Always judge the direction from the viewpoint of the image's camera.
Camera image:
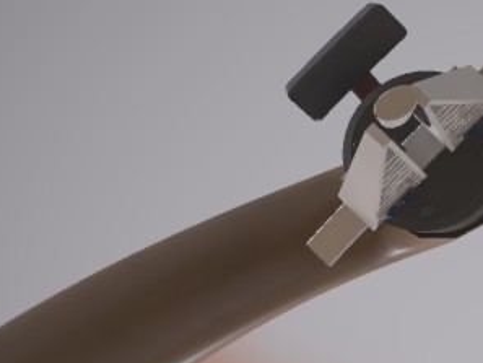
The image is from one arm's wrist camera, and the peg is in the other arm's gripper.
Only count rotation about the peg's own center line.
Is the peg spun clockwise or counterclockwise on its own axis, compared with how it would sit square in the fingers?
clockwise
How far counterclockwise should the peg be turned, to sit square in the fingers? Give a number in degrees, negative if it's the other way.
16
